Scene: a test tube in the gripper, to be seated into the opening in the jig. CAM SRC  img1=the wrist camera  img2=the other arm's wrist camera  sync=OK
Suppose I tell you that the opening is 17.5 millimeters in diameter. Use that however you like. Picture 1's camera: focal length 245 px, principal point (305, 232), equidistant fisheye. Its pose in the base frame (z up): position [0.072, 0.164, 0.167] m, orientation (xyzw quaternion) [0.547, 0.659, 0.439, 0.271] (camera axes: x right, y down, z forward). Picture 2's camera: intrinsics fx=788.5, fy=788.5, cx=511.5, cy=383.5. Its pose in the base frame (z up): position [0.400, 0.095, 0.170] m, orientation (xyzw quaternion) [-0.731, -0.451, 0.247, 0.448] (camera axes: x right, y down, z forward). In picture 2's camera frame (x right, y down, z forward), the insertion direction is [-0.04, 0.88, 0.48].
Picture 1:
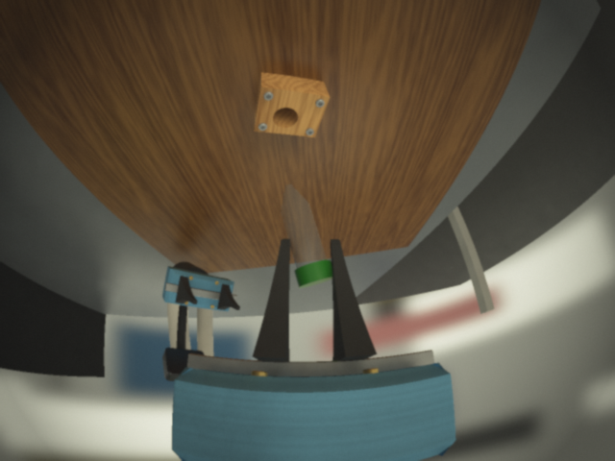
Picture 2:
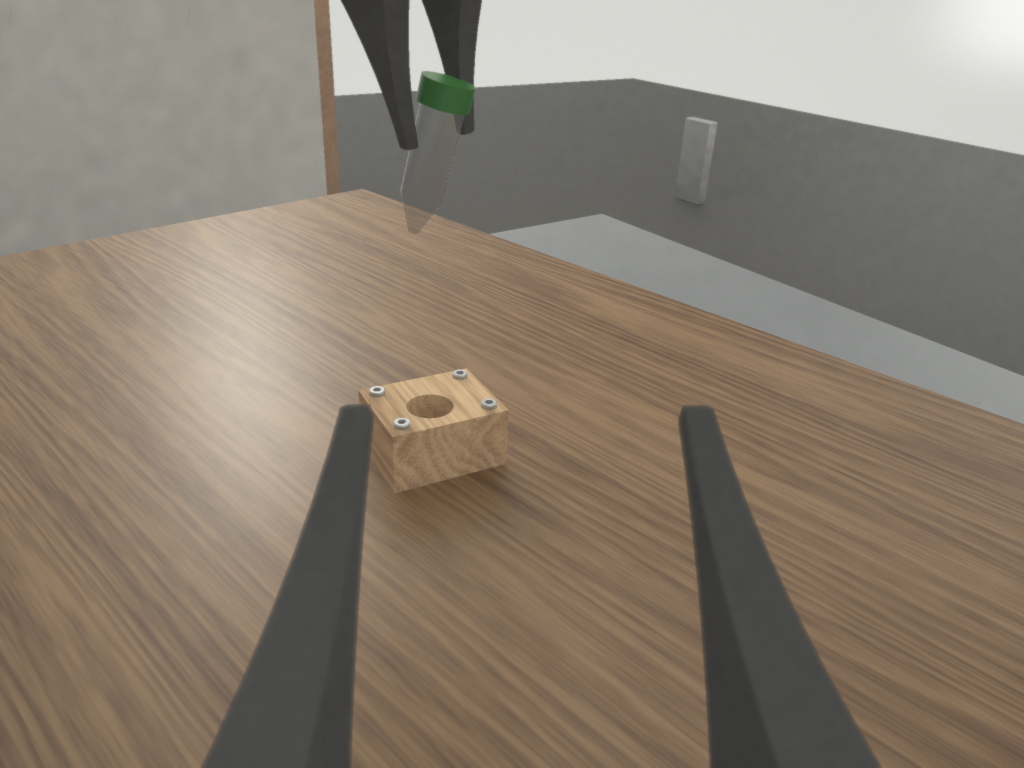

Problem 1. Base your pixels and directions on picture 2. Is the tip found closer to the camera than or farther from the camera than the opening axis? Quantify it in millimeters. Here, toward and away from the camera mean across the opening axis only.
2.0 mm farther
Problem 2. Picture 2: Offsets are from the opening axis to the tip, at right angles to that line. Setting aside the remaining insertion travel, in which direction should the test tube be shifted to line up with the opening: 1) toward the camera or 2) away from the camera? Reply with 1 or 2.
1
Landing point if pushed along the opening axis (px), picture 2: (416, 403)
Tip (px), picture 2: (413, 231)
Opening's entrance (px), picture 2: (430, 406)
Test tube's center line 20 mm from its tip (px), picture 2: (427, 173)
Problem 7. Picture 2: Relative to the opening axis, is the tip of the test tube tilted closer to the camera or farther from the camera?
Farther
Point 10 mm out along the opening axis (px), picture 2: (429, 382)
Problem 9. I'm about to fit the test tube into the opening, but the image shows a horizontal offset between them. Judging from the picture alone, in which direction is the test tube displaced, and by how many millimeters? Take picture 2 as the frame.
Left, 5.0 mm.
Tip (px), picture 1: (288, 186)
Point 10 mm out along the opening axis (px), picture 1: (286, 126)
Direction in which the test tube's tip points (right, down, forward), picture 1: [-0.28, -0.92, 0.29]
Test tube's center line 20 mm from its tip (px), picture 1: (299, 222)
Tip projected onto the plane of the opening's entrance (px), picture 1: (281, 112)
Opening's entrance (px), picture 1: (285, 117)
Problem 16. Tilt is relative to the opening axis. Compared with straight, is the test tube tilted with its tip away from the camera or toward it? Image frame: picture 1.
It's tilted with its tip toward the camera.
